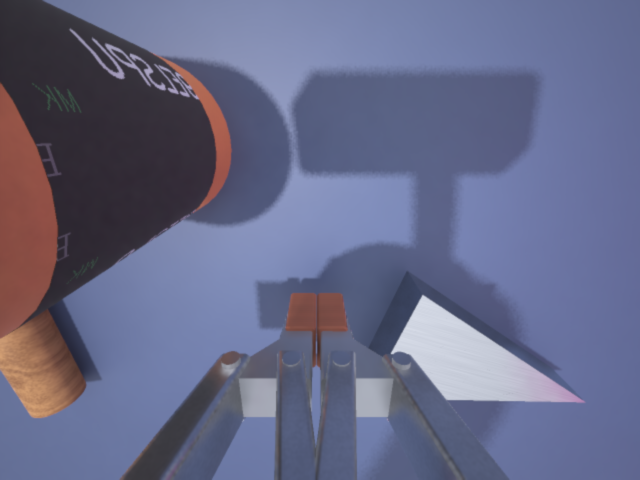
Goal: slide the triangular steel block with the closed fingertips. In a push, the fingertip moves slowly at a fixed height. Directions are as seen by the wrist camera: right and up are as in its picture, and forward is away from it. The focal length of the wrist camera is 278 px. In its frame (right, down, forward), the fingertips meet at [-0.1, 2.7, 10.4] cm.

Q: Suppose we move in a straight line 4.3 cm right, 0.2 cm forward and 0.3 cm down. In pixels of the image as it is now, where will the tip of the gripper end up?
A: [429, 318]

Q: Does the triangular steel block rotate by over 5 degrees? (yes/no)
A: yes
